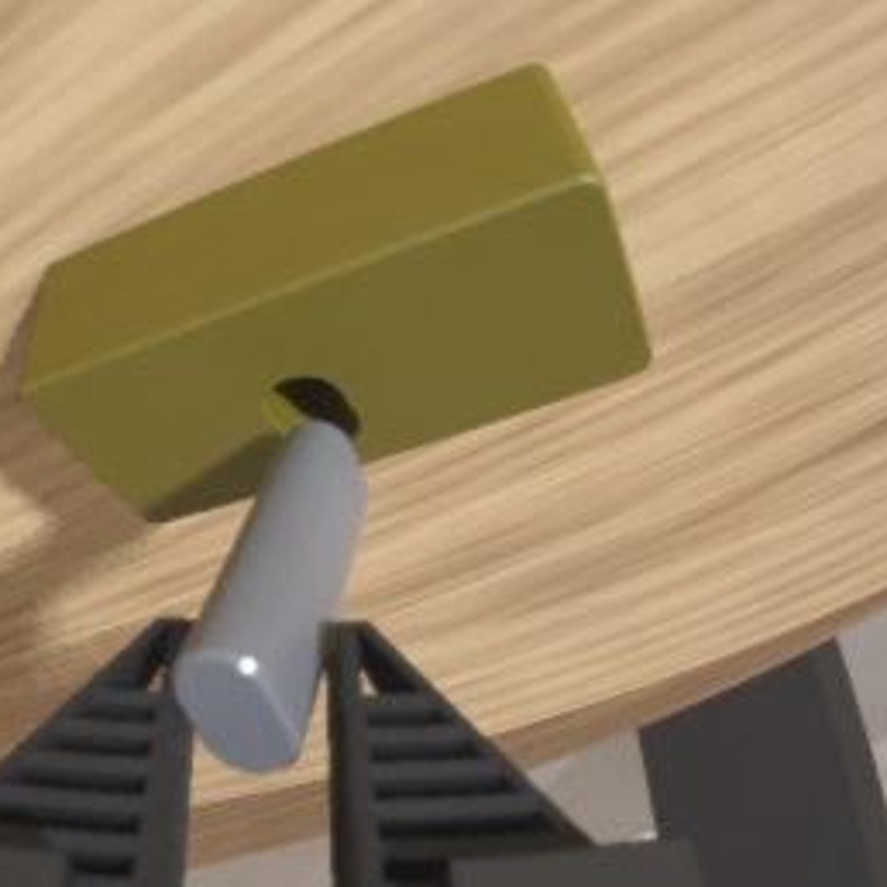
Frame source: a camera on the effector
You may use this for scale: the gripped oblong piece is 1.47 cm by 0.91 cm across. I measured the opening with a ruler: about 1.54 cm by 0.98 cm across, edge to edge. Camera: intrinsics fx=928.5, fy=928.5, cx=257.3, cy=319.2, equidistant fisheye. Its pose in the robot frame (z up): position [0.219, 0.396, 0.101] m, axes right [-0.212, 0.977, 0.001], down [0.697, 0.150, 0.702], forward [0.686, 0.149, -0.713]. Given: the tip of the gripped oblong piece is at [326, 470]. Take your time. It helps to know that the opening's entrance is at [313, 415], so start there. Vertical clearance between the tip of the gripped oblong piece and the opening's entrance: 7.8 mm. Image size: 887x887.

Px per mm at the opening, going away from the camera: 4.9
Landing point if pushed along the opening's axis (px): [323, 422]
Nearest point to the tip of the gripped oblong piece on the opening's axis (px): [315, 464]
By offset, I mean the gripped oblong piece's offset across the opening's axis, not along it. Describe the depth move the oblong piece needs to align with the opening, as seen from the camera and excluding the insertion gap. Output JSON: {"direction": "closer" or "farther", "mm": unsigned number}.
{"direction": "closer", "mm": 1.5}
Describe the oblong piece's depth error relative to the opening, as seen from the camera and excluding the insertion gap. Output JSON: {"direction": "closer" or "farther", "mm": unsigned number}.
{"direction": "farther", "mm": 1.5}
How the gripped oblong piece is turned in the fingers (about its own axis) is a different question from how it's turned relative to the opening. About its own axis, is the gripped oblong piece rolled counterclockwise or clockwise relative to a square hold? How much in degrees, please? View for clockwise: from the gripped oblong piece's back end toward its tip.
26° counterclockwise
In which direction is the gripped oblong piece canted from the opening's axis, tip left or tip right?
Right
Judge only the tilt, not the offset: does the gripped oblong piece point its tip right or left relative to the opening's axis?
Right
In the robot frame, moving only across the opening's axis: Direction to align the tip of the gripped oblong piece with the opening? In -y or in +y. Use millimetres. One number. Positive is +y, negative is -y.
-1.7
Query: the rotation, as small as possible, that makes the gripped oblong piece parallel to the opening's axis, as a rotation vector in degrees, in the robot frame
[-19, 22, 0]
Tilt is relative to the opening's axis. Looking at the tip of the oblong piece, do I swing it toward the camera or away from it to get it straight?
Toward
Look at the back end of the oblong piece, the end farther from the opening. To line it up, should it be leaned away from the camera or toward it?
Away
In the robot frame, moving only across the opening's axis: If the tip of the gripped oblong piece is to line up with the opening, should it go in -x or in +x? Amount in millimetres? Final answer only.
1.1 mm -x
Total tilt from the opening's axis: 29°
